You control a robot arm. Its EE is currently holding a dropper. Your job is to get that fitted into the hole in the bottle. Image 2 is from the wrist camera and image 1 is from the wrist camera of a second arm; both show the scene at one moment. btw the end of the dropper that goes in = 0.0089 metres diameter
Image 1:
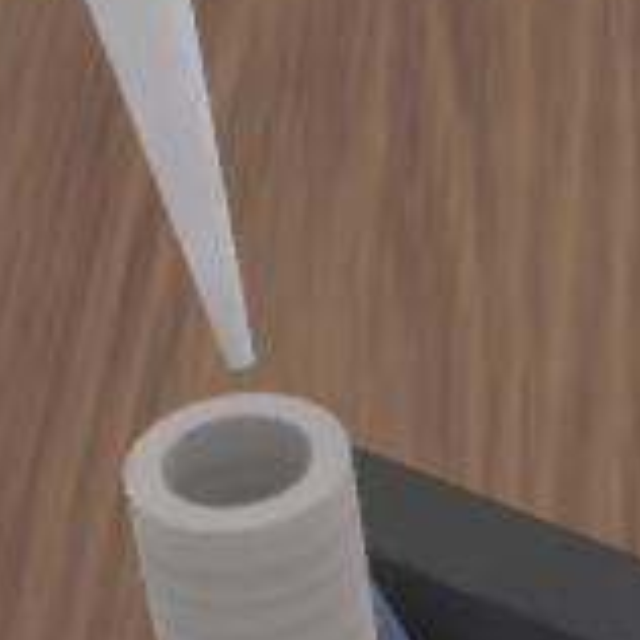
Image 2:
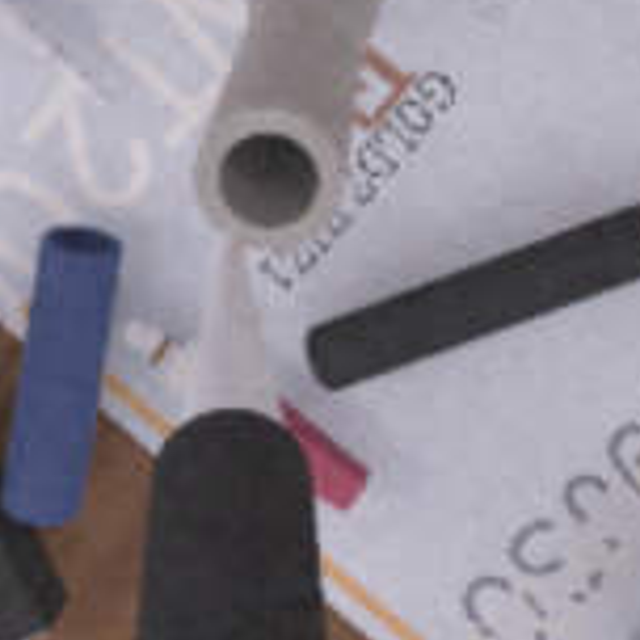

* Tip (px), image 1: (240, 360)
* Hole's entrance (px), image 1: (236, 460)
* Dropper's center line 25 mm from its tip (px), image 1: (153, 49)
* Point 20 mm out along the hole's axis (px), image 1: (192, 200)
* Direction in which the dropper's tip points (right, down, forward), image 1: [0.18, 0.66, 0.73]
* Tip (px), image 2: (232, 236)
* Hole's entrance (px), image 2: (268, 180)
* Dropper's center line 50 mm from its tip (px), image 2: (231, 481)
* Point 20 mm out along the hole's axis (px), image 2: (247, 263)
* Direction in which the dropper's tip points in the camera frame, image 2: [0.00, -0.17, 0.99]
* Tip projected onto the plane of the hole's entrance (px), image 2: (236, 219)
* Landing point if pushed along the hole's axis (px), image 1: (248, 412)

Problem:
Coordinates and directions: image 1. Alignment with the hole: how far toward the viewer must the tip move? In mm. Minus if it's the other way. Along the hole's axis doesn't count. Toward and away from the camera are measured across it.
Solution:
5.2

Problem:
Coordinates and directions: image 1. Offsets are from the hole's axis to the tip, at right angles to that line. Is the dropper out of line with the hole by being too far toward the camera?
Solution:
No

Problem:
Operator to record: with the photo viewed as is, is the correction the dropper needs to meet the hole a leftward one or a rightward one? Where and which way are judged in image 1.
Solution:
Leftward

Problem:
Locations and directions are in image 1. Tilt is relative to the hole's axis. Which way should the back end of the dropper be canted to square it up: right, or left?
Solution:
It should be canted right.

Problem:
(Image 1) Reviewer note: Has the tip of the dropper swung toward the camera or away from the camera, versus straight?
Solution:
The tip has swung 6° away from the camera.

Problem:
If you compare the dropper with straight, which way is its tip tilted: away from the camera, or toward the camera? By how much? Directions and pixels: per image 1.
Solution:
Away from the camera, 6 degrees

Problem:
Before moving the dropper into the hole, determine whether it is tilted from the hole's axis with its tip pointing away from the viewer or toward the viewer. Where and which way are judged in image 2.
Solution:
Away

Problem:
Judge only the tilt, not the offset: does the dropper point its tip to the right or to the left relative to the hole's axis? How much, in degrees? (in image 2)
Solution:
Left, 6°
